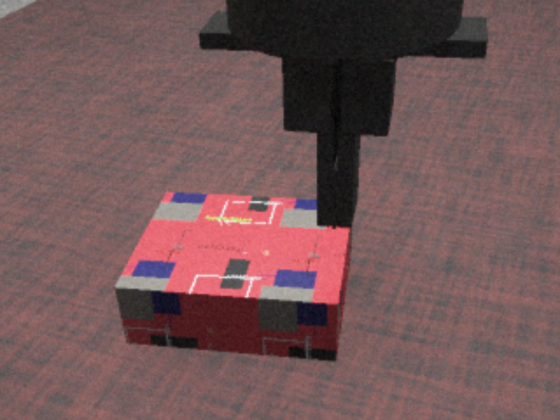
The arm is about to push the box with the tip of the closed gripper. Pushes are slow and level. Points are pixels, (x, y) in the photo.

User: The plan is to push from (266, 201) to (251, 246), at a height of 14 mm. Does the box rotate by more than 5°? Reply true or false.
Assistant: false
